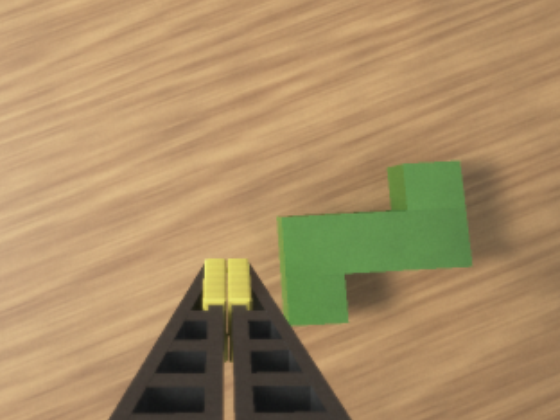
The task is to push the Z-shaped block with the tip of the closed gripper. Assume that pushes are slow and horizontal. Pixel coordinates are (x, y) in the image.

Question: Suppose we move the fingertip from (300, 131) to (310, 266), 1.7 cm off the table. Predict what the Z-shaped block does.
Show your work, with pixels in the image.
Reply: In the image, it goes mostly down.
The center of mass is at (369, 240).
The push's line passes left of the center of mass.
Pushing down, left of the center of mass, turns it counterclockwise.
Answer: It slides, and turns counterclockwise by about 40° (seen from above).
